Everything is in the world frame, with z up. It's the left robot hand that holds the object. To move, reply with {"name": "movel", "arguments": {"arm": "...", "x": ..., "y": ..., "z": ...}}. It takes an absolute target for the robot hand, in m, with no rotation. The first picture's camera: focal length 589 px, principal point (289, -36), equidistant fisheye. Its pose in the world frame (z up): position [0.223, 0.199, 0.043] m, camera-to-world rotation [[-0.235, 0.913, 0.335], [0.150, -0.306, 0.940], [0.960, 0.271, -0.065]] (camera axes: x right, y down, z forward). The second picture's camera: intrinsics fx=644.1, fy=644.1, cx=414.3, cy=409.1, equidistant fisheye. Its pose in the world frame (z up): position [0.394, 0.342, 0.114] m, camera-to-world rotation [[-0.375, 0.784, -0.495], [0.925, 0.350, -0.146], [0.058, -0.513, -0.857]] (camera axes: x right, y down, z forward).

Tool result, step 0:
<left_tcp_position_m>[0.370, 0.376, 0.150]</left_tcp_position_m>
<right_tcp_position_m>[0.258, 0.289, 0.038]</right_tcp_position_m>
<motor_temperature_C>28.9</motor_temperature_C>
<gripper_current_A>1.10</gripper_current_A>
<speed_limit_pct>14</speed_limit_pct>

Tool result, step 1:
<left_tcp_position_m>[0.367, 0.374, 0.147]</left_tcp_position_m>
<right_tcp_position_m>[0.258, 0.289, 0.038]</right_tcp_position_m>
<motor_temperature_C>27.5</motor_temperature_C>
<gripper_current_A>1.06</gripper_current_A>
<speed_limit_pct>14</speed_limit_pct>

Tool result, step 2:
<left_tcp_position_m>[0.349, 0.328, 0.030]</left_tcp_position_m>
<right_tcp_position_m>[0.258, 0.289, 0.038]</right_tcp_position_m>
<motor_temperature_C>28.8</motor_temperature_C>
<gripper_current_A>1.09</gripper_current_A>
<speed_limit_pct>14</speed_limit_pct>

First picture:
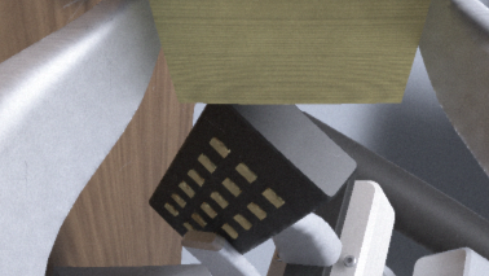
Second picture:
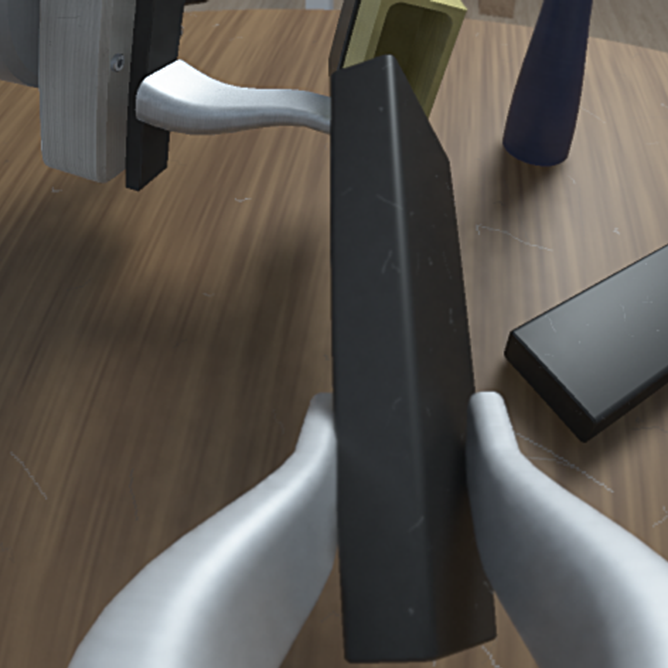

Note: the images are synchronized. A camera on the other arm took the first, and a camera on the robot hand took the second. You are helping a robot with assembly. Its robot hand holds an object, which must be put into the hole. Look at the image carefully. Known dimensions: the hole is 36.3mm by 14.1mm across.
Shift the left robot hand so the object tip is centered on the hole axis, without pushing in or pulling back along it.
{"name": "movel", "arguments": {"arm": "left", "x": 0.348, "y": 0.331, "z": 0.030}}
